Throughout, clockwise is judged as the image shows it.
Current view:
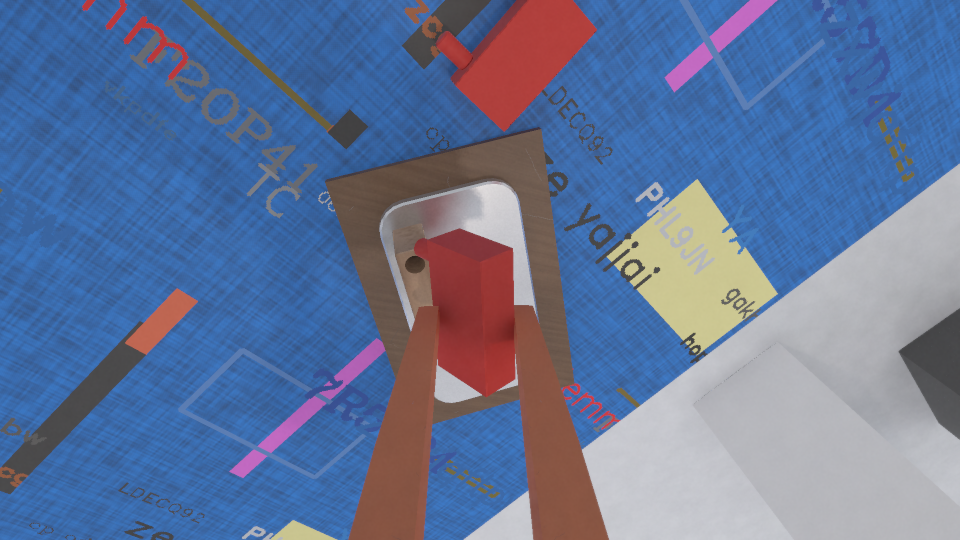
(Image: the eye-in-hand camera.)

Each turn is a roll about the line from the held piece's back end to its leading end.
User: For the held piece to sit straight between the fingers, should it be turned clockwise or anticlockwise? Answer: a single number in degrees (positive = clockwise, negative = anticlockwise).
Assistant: 3
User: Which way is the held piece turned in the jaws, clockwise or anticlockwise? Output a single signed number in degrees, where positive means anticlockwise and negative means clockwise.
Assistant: 3
